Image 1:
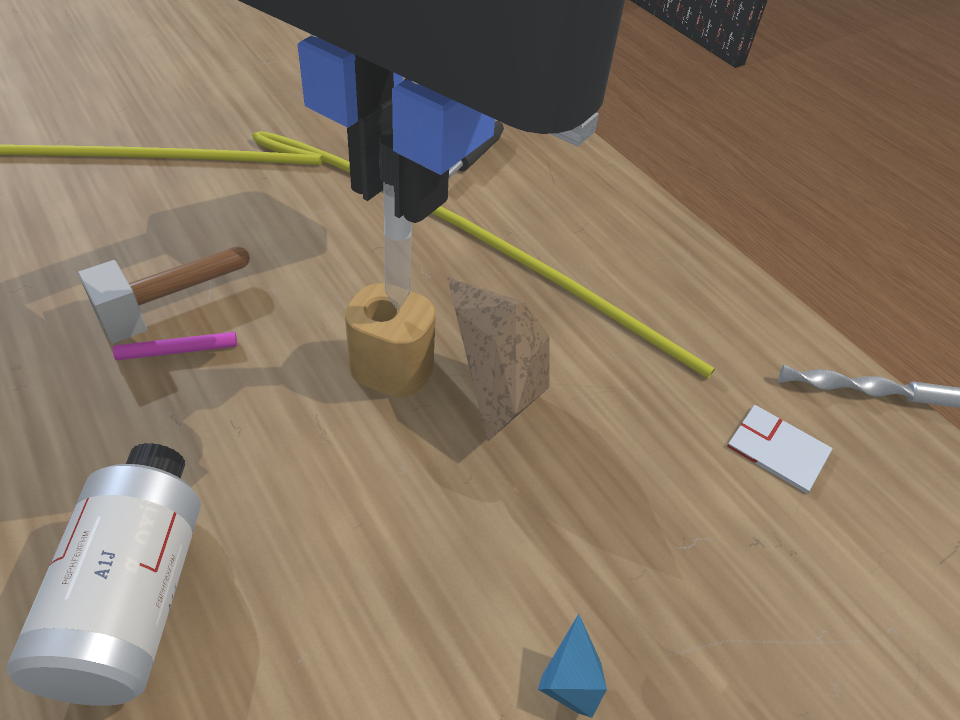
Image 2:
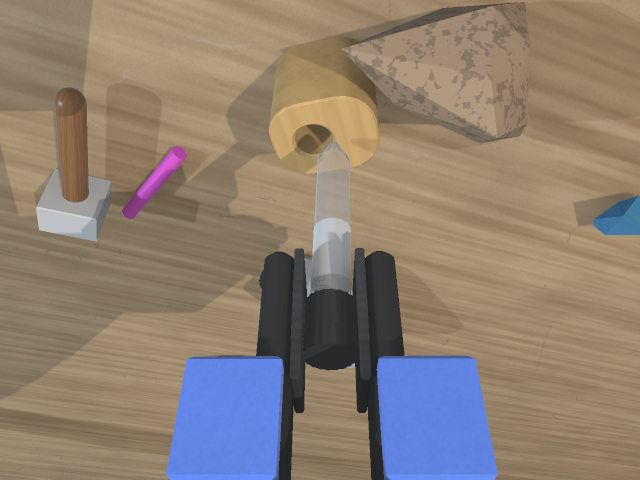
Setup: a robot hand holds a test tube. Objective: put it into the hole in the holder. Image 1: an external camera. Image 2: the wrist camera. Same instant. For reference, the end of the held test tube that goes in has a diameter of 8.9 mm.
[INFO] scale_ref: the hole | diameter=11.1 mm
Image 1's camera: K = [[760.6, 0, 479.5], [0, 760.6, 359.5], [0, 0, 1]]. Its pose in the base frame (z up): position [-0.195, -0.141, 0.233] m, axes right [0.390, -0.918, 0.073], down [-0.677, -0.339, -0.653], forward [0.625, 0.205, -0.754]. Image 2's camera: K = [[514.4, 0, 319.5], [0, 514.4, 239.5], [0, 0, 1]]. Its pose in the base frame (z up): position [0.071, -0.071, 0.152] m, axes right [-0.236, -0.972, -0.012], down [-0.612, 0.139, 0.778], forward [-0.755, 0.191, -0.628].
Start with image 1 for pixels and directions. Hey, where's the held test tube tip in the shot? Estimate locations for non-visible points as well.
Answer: (397, 306)
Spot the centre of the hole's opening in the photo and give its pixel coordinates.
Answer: (381, 308)
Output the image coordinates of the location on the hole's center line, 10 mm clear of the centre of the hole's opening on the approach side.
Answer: (381, 288)
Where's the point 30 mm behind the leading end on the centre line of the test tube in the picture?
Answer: (397, 239)
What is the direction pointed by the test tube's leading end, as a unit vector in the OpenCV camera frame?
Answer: [-0.08, 0.68, 0.72]
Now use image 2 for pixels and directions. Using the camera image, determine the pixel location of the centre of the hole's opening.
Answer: (313, 141)
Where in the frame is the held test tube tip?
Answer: (334, 144)
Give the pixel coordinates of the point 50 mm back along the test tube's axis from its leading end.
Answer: (331, 287)
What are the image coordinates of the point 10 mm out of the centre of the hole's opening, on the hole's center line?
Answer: (313, 165)
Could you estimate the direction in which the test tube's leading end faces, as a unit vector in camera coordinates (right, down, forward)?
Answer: [0.03, -0.75, 0.66]
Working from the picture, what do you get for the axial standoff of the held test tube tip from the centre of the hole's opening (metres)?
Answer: 0.0034 m
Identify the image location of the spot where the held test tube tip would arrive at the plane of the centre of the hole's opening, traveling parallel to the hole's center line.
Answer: (333, 136)
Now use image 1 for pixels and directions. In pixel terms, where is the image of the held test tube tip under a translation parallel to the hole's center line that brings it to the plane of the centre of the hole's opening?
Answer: (397, 313)
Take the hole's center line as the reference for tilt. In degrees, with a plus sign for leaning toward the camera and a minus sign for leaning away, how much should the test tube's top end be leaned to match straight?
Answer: +2°
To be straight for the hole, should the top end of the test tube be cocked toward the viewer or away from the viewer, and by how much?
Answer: Toward the viewer, 2°
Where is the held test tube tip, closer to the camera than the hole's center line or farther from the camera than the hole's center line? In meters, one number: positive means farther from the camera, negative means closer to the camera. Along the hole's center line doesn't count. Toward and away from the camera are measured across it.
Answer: -0.0024
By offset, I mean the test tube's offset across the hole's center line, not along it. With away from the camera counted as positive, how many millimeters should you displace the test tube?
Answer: 2.4 mm
